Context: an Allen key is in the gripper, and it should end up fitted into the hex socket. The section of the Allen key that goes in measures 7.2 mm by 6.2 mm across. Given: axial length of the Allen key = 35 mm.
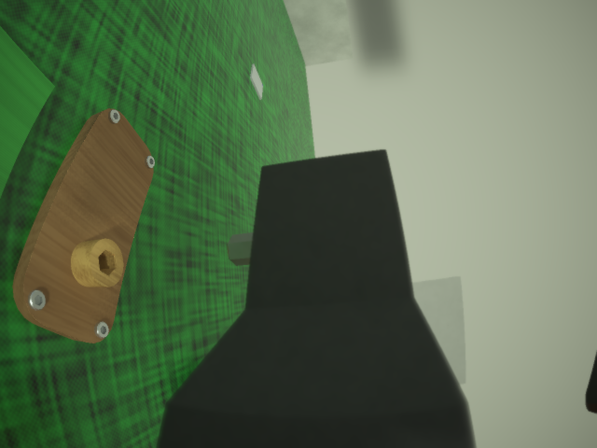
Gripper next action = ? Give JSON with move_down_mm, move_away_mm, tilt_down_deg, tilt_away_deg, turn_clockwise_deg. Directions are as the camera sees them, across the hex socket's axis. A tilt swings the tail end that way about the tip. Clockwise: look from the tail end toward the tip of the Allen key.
{"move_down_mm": 0.4, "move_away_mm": 0.4, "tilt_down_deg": 0, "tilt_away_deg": 1, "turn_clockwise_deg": 2}
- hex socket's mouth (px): (107, 262)
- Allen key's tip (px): (232, 250)
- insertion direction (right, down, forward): [-0.98, 0.12, 0.19]
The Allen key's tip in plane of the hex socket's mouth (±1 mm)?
no
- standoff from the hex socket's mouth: 41.7 mm
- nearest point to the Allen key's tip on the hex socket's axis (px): (233, 252)
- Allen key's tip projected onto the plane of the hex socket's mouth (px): (106, 261)
